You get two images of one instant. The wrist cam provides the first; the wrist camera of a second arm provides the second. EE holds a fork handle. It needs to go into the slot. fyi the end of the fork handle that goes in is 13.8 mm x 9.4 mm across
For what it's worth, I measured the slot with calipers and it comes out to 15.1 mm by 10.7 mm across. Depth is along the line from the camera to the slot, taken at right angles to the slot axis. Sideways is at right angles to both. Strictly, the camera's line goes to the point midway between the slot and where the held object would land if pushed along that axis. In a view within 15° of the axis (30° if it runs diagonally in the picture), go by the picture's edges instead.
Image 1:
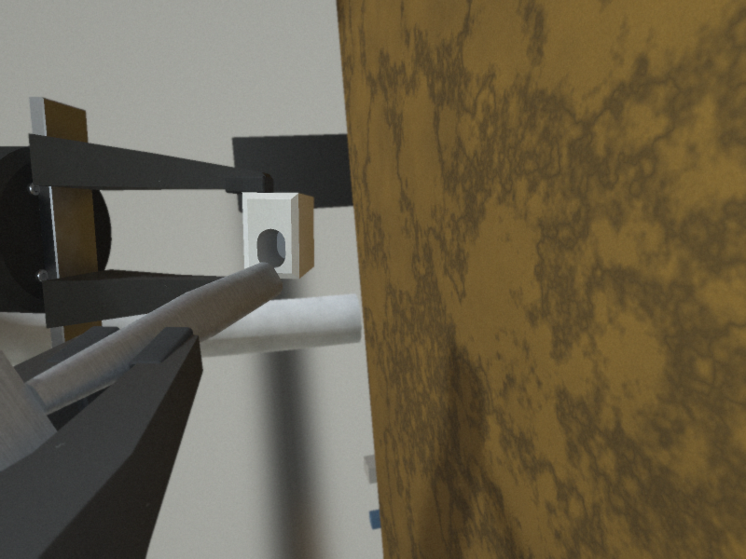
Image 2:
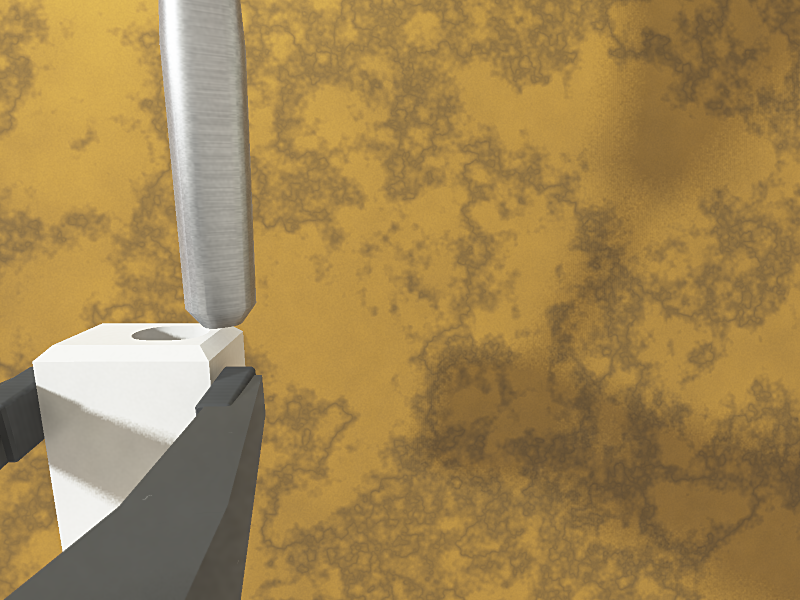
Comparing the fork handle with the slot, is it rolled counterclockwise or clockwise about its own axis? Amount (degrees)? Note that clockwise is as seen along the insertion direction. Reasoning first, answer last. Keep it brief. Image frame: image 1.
Across its leading end, its midline runs from (265, 268) to (277, 287)
Matched to the slot, that would run from (270, 267) to (271, 288)
So it's rolled about 31° counterclockwise
=> 31° counterclockwise
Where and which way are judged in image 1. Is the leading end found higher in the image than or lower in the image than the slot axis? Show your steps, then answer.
Leading end at (271, 277), slot at (271, 248)
Gap along the axis ≈ 2.2 mm
Pushed straight in, it lands at (272, 277)
Its miss has a component of 28.1 px down in the image
Scale that way ≈ 2.63 px/mm
Offset = 28.1 / 2.63 = 10.7 mm
=> Lower
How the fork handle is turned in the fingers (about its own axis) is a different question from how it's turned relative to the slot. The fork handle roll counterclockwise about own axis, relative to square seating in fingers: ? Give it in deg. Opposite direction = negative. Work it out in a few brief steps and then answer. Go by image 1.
Across its leading end, its midline runs from (265, 268) to (277, 287)
Square in the fingers, that would run from (270, 267) to (271, 288)
So it's rolled about 31° counterclockwise
=> 31
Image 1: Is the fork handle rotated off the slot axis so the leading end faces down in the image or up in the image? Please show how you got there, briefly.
Leading end at (271, 277)
50 mm back along its center line: (201, 313)
If it were straight, that would be at (229, 303)
The difference has a component of 10.7 px down in the image
At about 3.64 px/mm, that's 10.7 / 3.64 = 2.9 mm
Its tail end leans asin(2.9 / 50) = 3° that way, so its leading end points up in the image
=> Up
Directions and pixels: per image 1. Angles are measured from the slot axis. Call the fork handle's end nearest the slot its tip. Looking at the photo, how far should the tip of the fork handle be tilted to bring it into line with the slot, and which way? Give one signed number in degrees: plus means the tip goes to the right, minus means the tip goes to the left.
-9°
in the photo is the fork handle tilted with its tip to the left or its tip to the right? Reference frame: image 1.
right
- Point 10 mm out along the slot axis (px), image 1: (264, 251)
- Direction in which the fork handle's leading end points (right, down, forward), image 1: [0.16, -0.20, 0.97]
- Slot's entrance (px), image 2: (171, 332)
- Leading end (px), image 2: (222, 322)
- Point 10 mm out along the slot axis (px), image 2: (166, 285)
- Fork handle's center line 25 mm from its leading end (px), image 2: (214, 201)
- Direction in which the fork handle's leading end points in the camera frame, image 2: [-0.07, 0.93, 0.35]
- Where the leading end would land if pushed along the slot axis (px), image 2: (223, 332)
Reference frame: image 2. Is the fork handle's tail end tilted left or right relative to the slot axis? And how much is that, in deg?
0°
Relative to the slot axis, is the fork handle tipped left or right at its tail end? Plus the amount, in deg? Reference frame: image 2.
0°
